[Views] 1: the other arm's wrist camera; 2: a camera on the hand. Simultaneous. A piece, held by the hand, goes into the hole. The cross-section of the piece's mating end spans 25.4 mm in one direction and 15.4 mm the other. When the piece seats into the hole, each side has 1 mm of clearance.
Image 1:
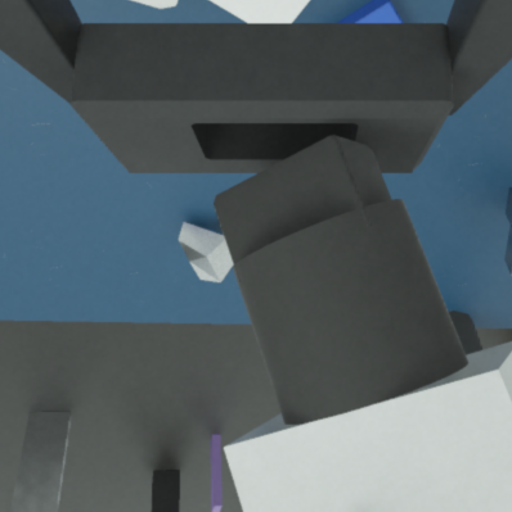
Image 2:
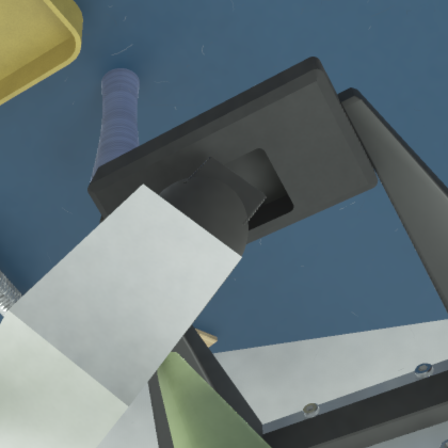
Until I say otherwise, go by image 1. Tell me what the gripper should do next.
Swing the piece's tail end 20 degrees to the left and 3 degrees nearer to the camera, pivoting on its leading end. Roll it 30 degrees clockwise, as seen from its tail end. Move the piece 2.6 mm to the left and 0.7 mm nearer to the camera. Then slide it straight in.
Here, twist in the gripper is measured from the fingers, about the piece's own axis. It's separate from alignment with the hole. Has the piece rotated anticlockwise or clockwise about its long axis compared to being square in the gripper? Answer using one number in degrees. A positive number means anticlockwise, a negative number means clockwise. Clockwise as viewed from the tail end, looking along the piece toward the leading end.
-28
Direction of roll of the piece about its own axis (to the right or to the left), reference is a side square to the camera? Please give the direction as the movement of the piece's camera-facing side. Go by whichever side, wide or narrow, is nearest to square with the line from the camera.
Left
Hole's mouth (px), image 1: [276, 142]
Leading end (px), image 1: [291, 170]
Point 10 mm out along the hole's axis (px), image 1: [275, 197]
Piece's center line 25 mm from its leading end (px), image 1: [341, 307]
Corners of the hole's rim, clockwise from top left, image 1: [189, 122], [359, 122], [350, 159], [206, 159]
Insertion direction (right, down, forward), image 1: [0.00, -0.96, 0.27]
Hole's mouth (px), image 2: [225, 203]
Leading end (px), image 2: [212, 212]
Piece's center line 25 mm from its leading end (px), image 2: [167, 263]
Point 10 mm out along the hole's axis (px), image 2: [223, 218]
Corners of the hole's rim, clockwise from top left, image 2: [156, 197], [262, 146], [296, 209], [190, 256]
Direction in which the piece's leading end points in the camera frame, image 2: [0.53, -0.46, 0.72]
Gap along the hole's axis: 4.8 mm
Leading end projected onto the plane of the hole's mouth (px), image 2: [213, 205]
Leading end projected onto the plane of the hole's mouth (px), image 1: [291, 144]
